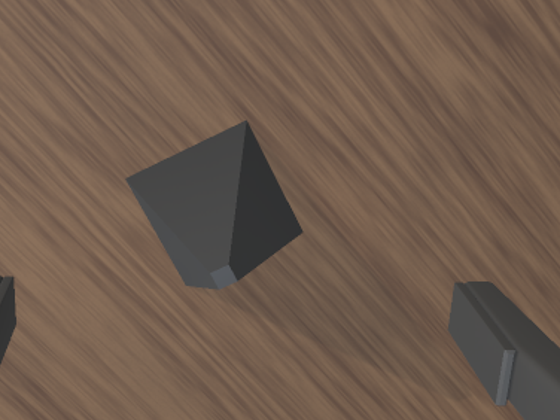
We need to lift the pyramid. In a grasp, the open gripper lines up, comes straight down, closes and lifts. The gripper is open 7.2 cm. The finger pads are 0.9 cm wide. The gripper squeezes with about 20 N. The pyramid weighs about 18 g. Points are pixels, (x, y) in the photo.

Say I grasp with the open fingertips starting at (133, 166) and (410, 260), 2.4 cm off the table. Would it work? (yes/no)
no
